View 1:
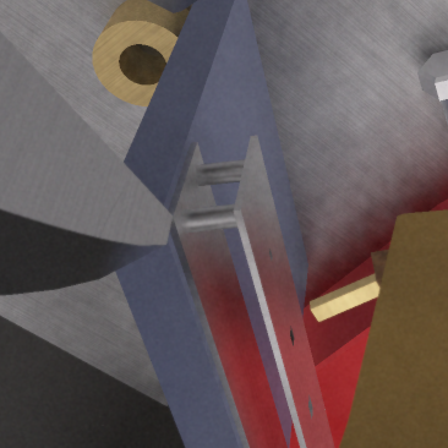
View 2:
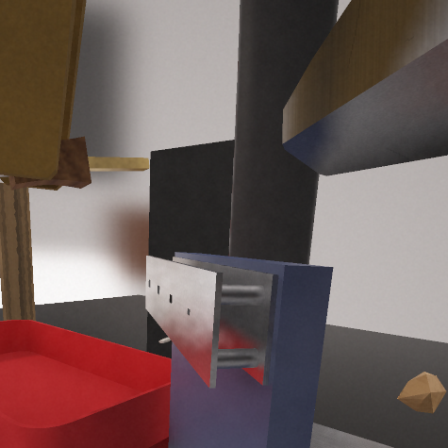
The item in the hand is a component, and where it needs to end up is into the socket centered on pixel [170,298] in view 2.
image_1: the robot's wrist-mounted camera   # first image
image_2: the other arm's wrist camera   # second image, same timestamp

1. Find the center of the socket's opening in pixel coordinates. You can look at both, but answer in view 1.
(292, 336)
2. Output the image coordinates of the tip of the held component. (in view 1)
(314, 311)
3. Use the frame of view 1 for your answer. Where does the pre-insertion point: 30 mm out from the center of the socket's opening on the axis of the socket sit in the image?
(413, 323)
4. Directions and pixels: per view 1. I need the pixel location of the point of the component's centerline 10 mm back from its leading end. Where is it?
(363, 290)
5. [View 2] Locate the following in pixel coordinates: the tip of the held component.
(146, 164)
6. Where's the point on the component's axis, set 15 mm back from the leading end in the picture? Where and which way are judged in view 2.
(76, 164)
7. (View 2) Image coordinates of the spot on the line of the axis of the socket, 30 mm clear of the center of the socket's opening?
(82, 297)
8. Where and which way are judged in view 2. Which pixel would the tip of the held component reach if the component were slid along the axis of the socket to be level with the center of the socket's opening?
(211, 171)
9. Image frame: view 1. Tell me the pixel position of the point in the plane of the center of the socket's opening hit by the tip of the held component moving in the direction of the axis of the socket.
(233, 320)
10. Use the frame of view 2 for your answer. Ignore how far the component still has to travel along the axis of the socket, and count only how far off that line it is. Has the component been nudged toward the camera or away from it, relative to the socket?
Toward it
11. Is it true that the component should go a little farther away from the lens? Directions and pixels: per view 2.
Yes
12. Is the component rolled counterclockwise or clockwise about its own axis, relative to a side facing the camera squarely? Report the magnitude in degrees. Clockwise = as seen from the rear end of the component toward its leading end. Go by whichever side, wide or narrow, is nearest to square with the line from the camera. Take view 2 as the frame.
Counterclockwise, 10°
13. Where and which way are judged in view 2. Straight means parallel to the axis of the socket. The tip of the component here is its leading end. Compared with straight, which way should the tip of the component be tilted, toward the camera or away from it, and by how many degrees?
Toward the camera, 16°
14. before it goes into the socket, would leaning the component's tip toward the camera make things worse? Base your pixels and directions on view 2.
no
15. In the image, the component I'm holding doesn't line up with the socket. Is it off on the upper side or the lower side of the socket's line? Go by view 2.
upper
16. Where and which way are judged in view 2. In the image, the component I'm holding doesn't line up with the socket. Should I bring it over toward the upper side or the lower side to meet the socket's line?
lower
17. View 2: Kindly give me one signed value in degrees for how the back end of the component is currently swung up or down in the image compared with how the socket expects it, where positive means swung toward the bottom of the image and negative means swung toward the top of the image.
+8°
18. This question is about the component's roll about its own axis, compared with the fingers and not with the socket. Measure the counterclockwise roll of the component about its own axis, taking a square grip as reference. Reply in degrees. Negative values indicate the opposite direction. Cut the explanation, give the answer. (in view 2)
-1
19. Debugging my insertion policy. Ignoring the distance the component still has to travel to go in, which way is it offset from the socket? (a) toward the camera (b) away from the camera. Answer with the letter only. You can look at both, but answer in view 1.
a
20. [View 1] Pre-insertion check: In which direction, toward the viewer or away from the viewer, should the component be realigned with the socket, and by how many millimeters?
Away from the viewer, 54.6 mm
